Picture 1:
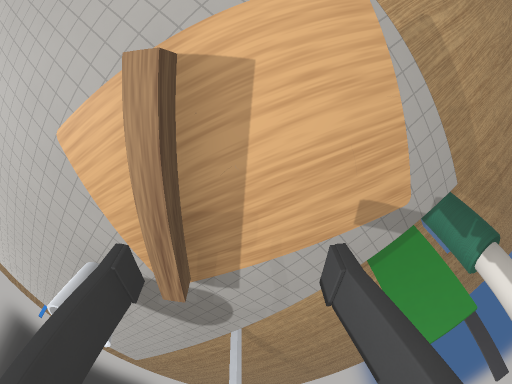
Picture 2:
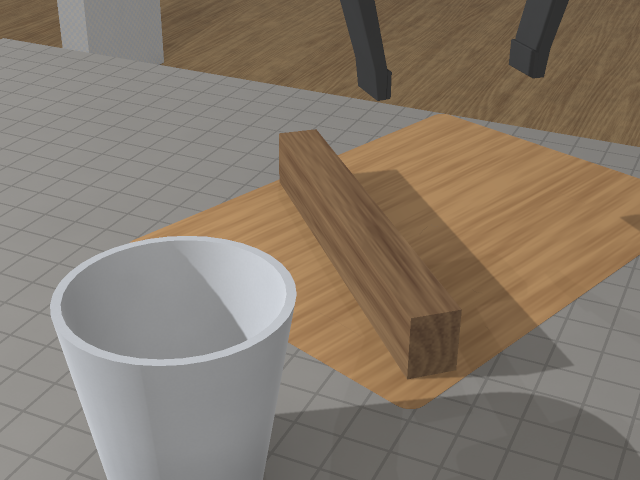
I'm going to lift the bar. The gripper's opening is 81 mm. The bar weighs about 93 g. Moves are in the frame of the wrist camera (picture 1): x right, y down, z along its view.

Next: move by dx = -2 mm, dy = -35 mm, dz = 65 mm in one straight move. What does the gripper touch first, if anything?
The bar

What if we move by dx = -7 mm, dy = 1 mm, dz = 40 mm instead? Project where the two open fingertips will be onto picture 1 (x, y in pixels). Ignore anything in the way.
(160, 246) and (293, 246)

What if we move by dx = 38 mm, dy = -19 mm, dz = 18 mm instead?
(225, 218) and (380, 213)

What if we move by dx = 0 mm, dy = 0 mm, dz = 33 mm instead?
(164, 247) and (306, 246)

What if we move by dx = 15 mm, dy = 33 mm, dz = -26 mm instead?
(155, 366) and (369, 357)

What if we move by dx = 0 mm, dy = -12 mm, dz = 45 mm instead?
(171, 223) and (302, 222)

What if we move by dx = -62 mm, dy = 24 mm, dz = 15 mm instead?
(76, 280) and (192, 298)

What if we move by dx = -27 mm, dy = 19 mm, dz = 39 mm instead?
(134, 270) and (257, 275)
